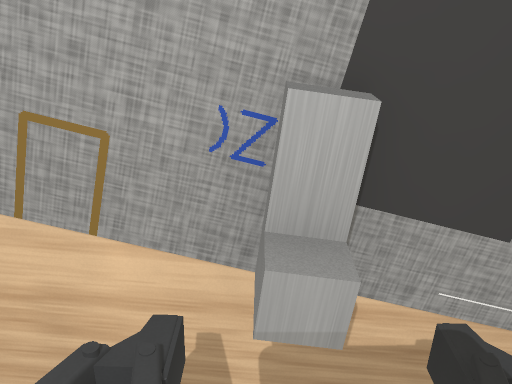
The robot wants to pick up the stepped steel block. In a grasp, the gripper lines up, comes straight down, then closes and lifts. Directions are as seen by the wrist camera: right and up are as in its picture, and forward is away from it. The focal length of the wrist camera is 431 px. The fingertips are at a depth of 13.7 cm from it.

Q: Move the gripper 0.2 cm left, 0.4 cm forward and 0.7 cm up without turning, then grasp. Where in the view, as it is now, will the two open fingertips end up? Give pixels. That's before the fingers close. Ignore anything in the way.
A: (181, 310) and (420, 318)

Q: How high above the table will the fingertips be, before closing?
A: 3.3 cm

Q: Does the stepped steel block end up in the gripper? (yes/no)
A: yes
